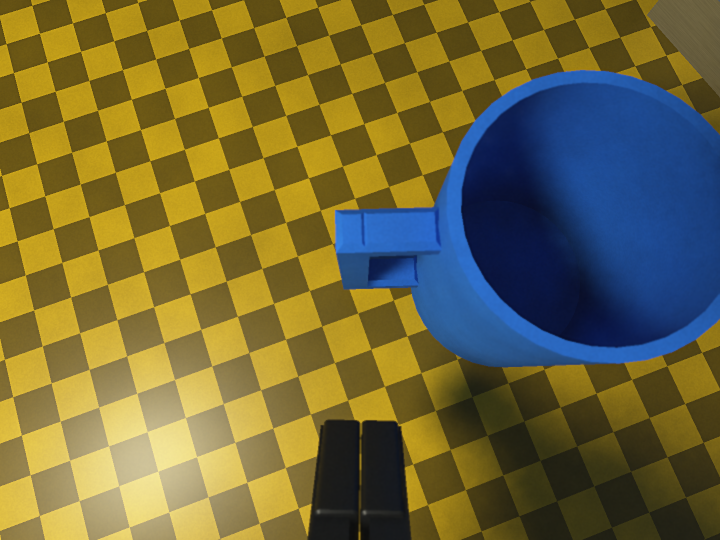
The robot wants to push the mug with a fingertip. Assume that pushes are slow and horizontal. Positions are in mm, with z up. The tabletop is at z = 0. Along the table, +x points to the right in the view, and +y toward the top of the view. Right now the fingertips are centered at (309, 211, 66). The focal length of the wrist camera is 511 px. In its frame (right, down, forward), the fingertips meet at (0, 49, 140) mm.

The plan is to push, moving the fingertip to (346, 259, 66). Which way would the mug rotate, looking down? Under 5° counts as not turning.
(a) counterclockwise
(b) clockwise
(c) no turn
c

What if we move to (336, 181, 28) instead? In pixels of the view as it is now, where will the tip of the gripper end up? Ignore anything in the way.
(442, 527)

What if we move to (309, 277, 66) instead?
(360, 219)
